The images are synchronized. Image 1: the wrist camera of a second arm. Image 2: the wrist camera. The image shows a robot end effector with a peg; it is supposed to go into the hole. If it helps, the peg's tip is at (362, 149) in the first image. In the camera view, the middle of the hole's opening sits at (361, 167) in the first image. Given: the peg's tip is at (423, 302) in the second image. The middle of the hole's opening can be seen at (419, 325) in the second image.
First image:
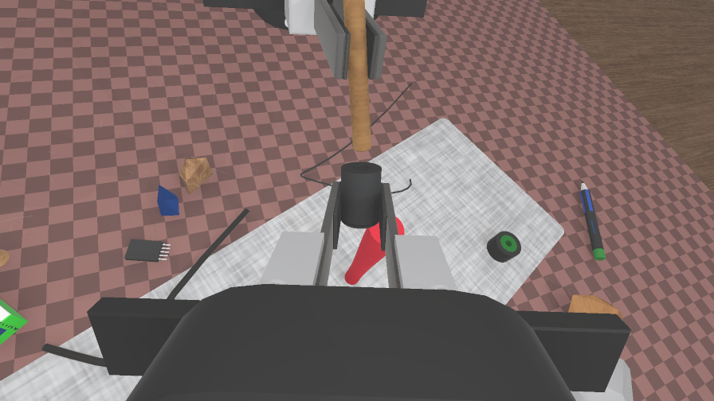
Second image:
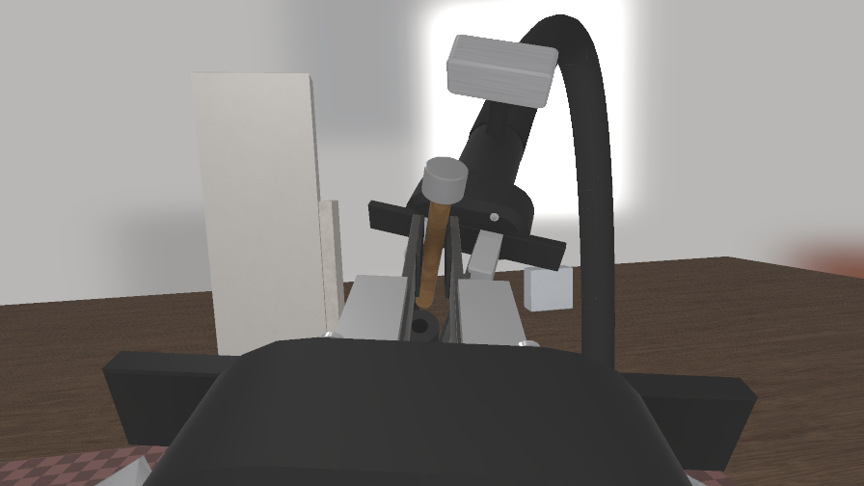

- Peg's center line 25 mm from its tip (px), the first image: (358, 85)
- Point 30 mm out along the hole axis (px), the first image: (363, 94)
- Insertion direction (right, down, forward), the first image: [-0.02, 0.92, 0.38]
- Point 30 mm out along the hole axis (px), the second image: (420, 281)
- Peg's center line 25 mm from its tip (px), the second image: (430, 261)
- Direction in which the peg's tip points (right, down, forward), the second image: [-0.12, 0.74, 0.66]
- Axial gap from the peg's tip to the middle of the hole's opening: 9 mm
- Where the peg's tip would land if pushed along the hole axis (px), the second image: (423, 315)
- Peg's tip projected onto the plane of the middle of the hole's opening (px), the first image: (361, 171)
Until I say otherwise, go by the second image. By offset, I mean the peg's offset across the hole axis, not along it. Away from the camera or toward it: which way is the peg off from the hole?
away
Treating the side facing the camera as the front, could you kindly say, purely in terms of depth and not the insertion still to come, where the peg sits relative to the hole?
Behind it
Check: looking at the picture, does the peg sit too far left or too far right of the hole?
Too far right
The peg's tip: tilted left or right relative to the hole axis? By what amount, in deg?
6° left
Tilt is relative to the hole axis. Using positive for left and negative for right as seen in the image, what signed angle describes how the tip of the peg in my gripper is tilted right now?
6°
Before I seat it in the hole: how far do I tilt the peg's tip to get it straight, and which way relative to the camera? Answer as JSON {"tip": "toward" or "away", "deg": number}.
{"tip": "away", "deg": 3}
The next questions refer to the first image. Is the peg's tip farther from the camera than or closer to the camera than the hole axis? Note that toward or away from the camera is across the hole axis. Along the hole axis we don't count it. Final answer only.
Closer
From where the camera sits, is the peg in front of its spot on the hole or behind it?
in front
